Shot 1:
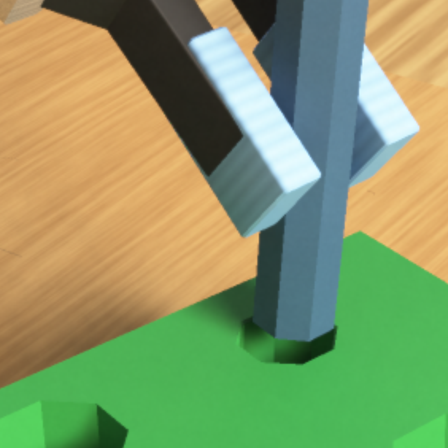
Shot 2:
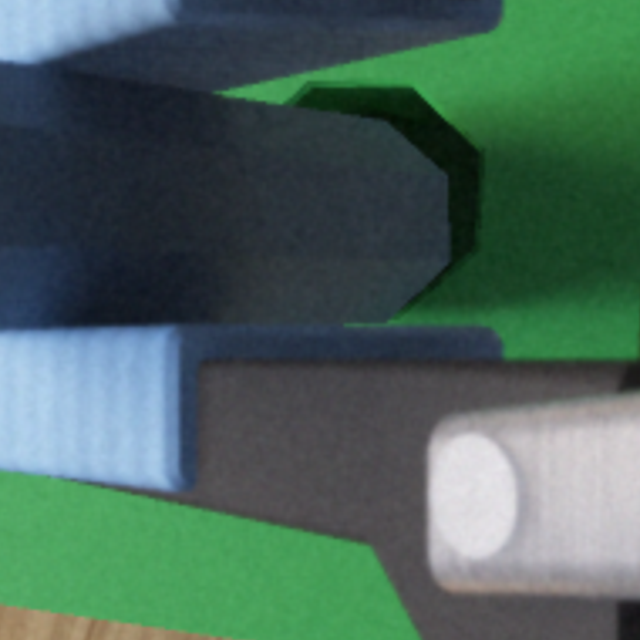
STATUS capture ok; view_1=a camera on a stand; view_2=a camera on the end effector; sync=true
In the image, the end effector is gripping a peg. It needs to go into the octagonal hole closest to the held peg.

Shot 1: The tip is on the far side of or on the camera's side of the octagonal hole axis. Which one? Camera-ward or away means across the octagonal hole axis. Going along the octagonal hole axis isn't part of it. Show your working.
Shot 1: tip at (293, 314), octagonal hole at (287, 335)
Shot 2: tip at (343, 224), octagonal hole at (351, 199)
Let g be the gap along the axis, d the offset away from shot 1's camera, and s the offset to the right in shot 1
s ≈ 1.3 mm
In shot 1 it looks 3.7 mm out along the axis: 0.83 g + 0.56 d = 3.7
In shot 2 it looks 0.1 mm out along the axis: 0.27 g - 0.85 d + 0.46 s = 0.1
Solving: g = 3.3 mm, d = 1.6 mm
=> Far side
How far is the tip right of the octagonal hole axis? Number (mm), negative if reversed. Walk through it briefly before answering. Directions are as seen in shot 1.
Tip at (293, 314), octagonal hole at (287, 335)
Gap along the axis ≈ 3.3 mm
Pushed straight in, it lands at (294, 330)
Its miss has a component of 7.1 px right
Scale that way ≈ 5.52 px/mm
Offset = 7.1 / 5.52 = 1.3 mm
=> 1.3
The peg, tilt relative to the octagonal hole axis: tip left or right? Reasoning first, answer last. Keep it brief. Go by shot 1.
Tip at (293, 314)
50 mm back along its center line: (315, 76)
If it were straight, that would be at (290, 65)
The difference has a component of 24.9 px right
At about 6.0 px/mm, that's 24.9 / 6.0 = 4.1 mm
Its rear end leans asin(4.1 / 50) = 5° that way, so its tip points left
=> Left
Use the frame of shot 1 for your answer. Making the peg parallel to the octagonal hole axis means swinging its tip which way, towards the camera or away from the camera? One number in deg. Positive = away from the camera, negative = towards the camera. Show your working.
Tip at (293, 314)
50 mm back along its center line: (315, 76)
If it were straight, that would be at (290, 65)
The difference has a component of 9.8 px towards the camera
At about 2.64 px/mm, that's 9.8 / 2.64 = 3.7 mm
Its rear end leans asin(3.7 / 50) = 4° that way, so its tip points away from the camera
=> -4
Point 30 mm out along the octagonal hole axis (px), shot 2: (216, 174)
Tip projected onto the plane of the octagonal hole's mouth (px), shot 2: (356, 226)
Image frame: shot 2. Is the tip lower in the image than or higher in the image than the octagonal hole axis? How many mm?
Lower, 1.9 mm
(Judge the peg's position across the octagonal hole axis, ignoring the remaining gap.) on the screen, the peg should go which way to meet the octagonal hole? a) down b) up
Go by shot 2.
b
